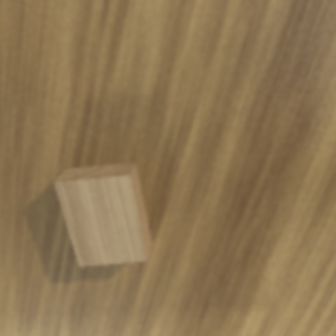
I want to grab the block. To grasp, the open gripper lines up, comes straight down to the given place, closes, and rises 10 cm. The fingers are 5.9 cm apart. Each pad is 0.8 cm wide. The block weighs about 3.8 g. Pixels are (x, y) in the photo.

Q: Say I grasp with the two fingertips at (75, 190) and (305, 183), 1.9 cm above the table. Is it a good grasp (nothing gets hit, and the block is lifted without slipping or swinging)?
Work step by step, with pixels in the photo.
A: Way in: clear.
Between the pads: nothing. They close 0.8 cm short of it.
Answer: No
